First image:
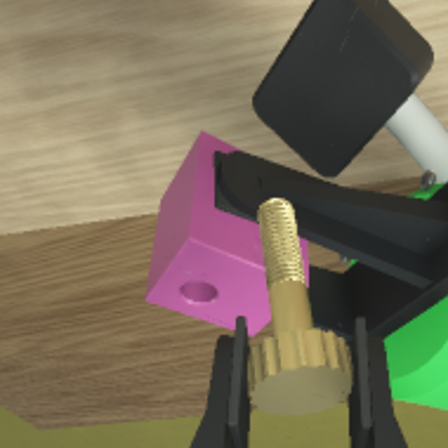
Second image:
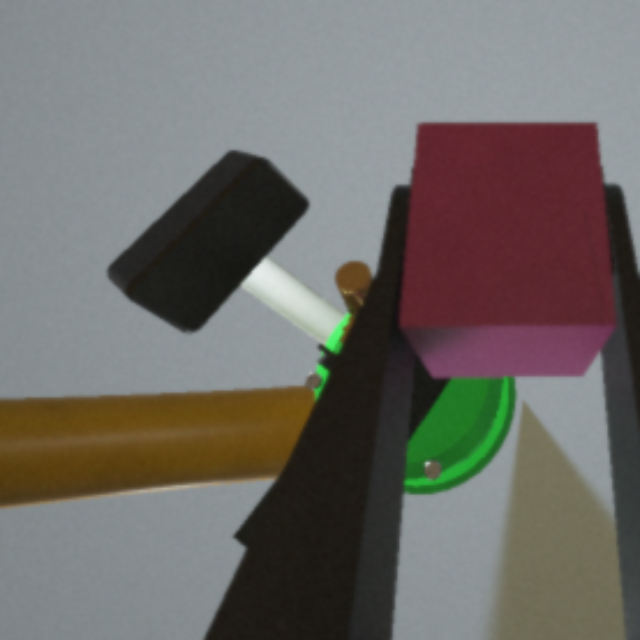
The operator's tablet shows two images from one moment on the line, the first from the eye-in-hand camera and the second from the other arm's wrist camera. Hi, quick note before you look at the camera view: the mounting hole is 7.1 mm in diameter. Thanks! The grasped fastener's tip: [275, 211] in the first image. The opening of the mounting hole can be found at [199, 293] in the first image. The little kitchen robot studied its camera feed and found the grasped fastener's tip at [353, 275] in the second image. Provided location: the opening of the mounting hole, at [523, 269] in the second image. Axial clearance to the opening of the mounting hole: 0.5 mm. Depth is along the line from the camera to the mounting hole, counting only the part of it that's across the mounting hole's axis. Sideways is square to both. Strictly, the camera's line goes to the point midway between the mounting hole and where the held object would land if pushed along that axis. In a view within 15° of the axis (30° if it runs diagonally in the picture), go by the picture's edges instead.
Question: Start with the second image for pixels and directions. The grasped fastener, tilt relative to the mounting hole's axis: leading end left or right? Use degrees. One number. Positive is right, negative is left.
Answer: 6
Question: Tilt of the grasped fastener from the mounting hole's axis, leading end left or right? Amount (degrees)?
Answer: 6° right
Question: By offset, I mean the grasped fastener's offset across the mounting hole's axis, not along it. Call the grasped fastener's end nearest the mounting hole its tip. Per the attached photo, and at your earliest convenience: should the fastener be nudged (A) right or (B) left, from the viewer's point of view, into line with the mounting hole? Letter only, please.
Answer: A
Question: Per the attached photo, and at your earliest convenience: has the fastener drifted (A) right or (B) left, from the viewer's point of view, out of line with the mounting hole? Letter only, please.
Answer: B
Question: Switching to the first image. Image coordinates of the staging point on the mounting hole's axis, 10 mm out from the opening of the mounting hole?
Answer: [194, 336]
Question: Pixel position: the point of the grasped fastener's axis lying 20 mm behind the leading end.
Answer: [290, 310]
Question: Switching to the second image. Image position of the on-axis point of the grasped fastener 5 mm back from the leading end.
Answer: [358, 288]
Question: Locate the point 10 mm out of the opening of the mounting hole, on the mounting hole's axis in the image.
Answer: [522, 289]
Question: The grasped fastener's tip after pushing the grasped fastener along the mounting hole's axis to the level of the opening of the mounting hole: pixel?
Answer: [352, 274]
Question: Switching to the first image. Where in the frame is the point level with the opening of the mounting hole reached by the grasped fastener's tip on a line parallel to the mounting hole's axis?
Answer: [275, 208]
